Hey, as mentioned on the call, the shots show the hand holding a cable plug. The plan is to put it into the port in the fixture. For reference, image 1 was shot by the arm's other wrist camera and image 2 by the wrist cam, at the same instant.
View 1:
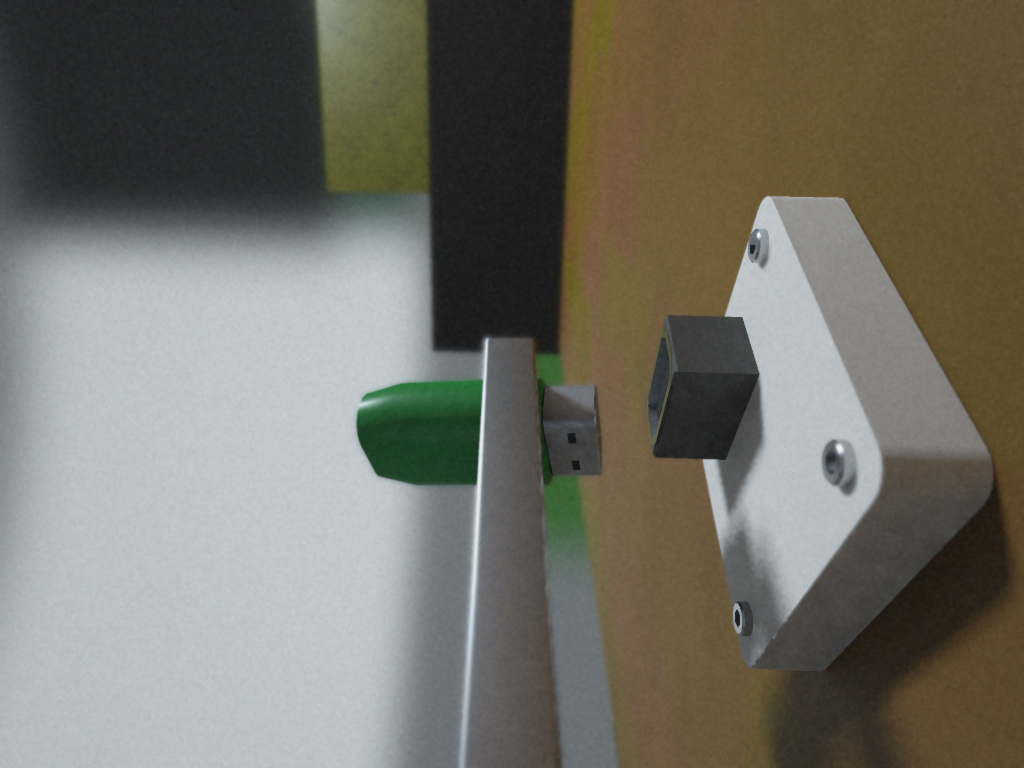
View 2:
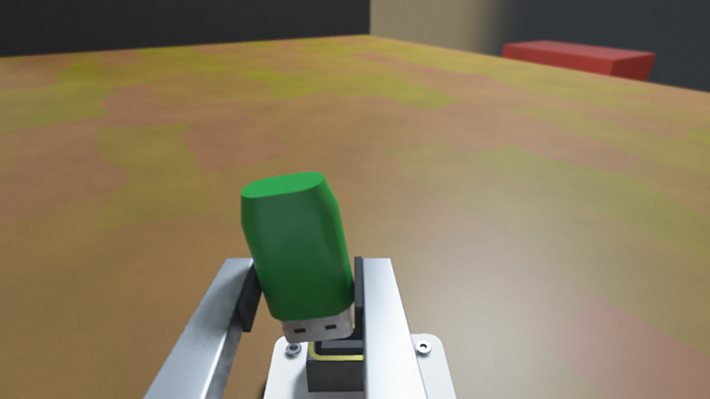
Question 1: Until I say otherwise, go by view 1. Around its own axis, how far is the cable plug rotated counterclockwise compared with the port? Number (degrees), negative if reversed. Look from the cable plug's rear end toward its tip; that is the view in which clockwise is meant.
-1
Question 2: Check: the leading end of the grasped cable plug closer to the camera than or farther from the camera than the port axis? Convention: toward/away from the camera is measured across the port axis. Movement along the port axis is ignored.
Farther
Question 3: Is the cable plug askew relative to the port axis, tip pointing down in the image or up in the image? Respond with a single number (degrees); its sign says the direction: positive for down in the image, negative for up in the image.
-3
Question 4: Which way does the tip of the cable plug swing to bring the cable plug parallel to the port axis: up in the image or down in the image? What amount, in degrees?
3 degrees down
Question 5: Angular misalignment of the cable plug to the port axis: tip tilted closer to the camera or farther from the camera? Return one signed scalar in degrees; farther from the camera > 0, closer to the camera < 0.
-9
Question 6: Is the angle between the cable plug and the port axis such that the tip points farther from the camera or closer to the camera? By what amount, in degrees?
9 degrees closer
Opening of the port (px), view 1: (658, 388)
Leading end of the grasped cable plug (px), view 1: (599, 431)
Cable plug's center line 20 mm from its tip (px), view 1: (469, 434)
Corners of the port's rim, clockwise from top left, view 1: (664, 329), (671, 371), (653, 444), (647, 402)
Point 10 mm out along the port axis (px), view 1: (589, 386)
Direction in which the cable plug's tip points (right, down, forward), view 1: [0.98, -0.03, -0.19]
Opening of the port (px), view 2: (346, 341)
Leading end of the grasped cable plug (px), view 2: (320, 329)
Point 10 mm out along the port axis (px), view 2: (345, 310)
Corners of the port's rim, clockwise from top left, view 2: (315, 328), (377, 328), (380, 355), (312, 356)
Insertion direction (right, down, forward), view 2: [0.00, 0.88, 0.48]
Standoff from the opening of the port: 0.0083 m
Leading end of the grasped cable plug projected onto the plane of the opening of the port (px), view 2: (321, 354)
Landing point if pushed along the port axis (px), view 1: (655, 433)
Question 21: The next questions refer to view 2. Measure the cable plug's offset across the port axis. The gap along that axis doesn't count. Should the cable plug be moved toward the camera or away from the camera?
away from the camera
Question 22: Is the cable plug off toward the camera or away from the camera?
toward the camera
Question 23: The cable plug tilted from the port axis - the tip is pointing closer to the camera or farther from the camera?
Closer
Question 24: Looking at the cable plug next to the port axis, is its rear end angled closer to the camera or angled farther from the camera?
Farther
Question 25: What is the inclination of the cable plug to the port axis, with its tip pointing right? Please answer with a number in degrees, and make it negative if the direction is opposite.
9
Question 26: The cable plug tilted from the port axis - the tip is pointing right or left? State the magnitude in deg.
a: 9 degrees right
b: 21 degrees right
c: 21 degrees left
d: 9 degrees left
a
